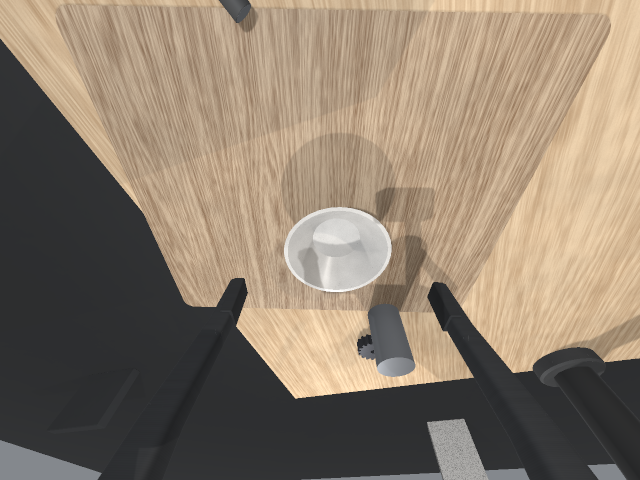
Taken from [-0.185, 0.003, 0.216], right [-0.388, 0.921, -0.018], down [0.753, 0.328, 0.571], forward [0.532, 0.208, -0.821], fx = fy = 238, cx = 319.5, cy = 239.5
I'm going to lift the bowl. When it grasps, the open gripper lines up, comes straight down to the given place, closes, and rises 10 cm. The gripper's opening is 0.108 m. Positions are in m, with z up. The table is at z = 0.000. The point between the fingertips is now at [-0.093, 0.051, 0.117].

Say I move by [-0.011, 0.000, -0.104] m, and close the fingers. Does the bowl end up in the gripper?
No
